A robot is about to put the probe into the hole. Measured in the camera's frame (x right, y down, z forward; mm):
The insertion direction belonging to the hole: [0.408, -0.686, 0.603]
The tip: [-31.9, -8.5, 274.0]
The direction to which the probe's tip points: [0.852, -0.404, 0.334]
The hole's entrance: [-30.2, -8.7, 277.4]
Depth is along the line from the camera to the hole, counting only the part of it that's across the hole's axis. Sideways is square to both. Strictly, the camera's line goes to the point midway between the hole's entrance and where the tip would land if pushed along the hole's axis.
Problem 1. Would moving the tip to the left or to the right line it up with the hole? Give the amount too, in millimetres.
right, 1.7 mm
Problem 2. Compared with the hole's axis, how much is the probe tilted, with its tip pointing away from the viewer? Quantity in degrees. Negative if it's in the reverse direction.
-18
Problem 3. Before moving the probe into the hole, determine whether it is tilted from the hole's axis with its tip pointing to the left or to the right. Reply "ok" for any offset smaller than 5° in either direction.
right
